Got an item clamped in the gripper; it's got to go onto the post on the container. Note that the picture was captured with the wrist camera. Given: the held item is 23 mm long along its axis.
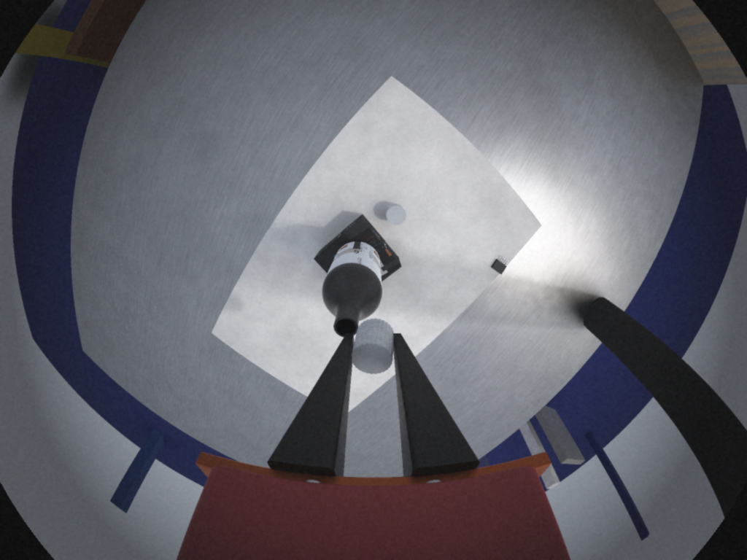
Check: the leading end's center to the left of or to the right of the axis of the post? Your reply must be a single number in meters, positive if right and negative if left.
0.0183
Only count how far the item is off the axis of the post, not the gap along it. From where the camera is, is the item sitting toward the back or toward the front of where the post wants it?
front
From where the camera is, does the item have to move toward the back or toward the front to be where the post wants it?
back
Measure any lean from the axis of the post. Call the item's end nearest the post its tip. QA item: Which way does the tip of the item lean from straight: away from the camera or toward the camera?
The tip leans 4° toward the camera.
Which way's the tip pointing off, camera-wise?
Toward the camera.
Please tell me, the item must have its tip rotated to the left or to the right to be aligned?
To the left.
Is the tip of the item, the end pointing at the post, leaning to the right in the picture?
Yes
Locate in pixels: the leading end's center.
(375, 333)
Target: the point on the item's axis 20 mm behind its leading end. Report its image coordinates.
(372, 355)
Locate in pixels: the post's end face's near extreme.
(346, 316)
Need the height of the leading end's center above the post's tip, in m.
0.0093 m
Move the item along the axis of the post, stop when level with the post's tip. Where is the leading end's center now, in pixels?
(375, 325)
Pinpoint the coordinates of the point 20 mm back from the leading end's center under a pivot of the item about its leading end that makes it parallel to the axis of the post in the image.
(375, 354)
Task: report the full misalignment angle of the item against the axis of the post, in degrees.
6 degrees
